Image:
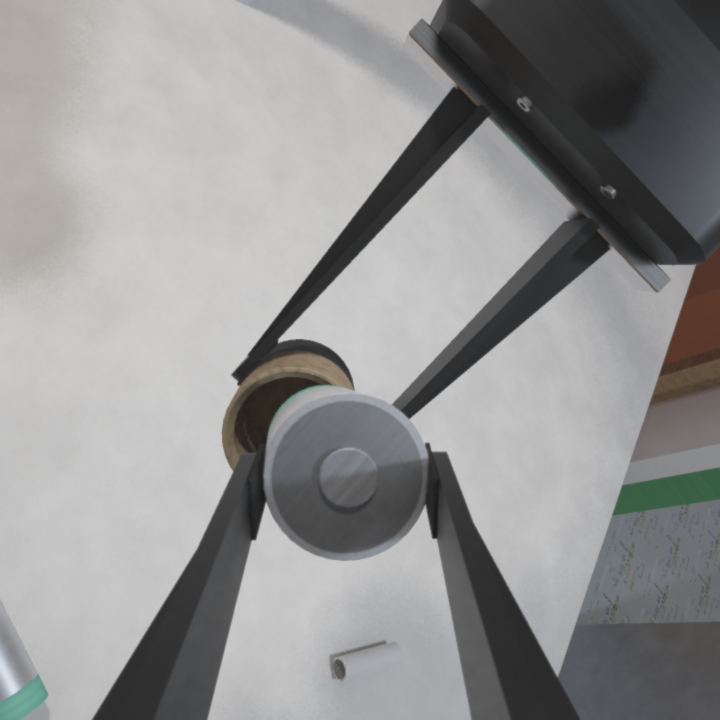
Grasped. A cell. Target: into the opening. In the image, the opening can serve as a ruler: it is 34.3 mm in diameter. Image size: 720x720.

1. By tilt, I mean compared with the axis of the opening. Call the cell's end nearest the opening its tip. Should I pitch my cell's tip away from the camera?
No.

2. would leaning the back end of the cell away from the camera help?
yes

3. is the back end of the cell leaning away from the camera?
no

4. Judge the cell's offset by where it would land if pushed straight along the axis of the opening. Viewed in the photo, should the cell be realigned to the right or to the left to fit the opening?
Left

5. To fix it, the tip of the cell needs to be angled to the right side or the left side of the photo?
It needs to be angled to the right side.
